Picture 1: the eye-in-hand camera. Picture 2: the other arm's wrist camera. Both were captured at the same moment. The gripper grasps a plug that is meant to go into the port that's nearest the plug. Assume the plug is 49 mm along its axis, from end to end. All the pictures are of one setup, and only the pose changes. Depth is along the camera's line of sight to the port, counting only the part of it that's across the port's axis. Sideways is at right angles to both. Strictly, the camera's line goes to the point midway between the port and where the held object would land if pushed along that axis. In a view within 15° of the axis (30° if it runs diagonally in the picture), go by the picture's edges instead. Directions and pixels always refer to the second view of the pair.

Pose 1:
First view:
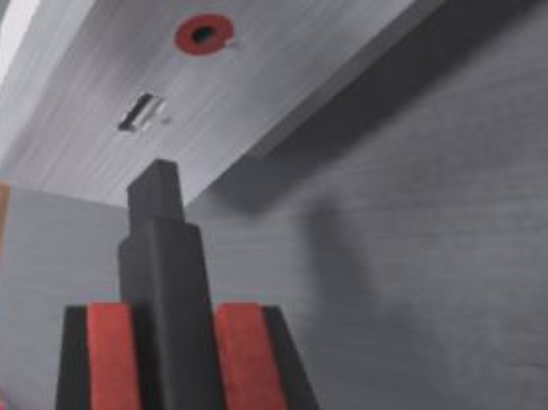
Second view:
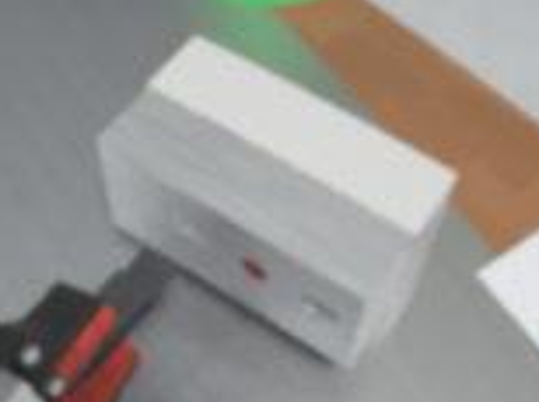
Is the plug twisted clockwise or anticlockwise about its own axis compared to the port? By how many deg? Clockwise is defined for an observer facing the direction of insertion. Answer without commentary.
0°
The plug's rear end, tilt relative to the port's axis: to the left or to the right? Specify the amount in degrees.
left, 2°
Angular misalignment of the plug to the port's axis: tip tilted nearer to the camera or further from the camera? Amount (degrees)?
nearer, 1°
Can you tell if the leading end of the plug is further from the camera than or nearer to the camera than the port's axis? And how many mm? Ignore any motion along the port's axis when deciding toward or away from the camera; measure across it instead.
further, 3 mm
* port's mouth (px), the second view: [192, 232]
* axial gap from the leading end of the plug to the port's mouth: 12 mm

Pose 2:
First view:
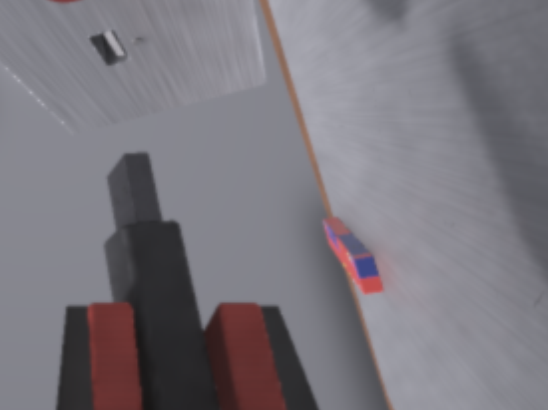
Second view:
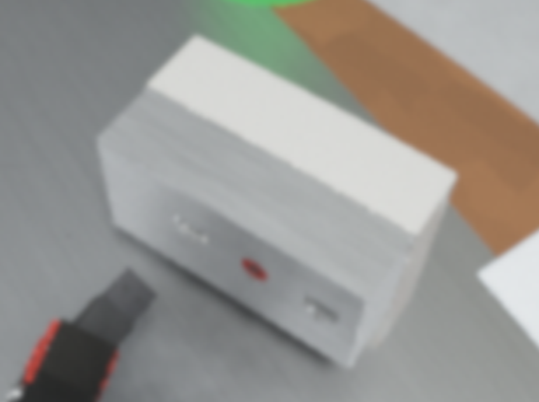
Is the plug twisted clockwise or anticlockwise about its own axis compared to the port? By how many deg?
clockwise, 31°
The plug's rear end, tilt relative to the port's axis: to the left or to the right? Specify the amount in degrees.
left, 2°
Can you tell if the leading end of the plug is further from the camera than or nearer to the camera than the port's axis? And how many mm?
nearer, 1 mm
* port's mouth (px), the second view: [192, 232]
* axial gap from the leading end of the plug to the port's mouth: 23 mm

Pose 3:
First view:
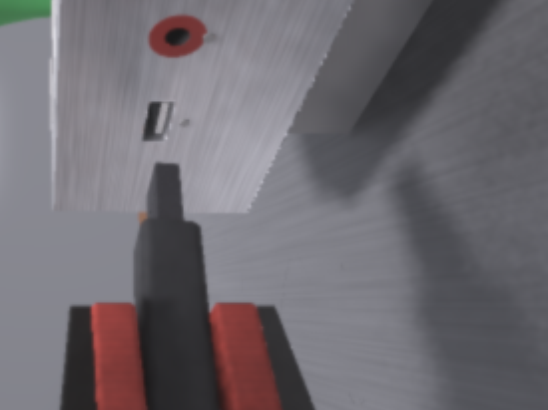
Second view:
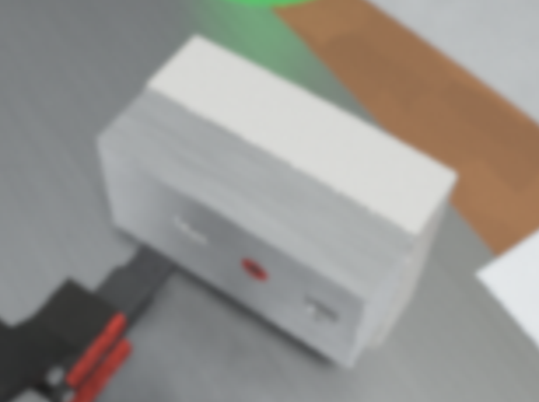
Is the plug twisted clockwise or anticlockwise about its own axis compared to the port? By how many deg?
0°
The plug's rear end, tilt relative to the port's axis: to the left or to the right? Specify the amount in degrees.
left, 1°
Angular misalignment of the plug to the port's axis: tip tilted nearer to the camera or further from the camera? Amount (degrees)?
further, 4°
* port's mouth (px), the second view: [192, 232]
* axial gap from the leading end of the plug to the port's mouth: 12 mm

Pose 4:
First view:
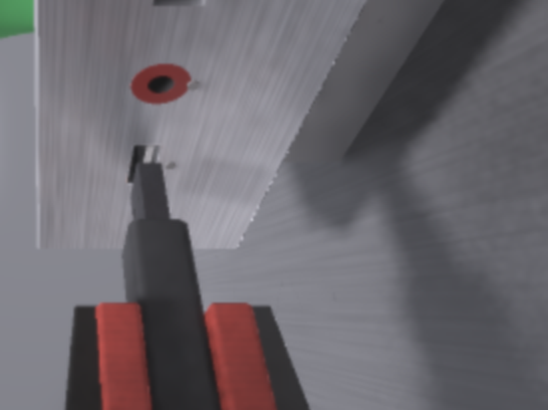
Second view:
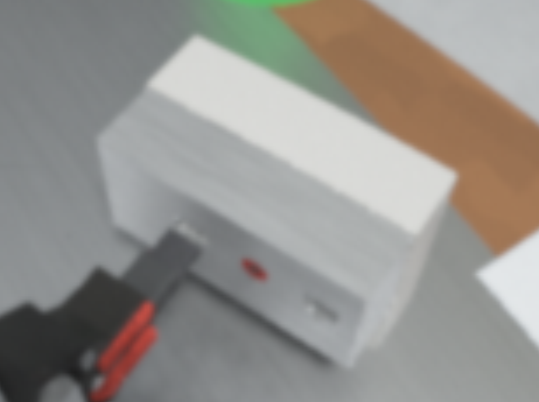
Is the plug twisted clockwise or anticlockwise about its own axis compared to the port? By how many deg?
0°
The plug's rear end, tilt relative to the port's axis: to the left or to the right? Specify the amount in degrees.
0°
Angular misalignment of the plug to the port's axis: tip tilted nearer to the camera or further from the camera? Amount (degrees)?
0°
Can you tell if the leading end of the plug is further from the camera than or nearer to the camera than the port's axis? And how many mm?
0 mm
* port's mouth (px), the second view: [192, 232]
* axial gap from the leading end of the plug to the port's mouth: 4 mm
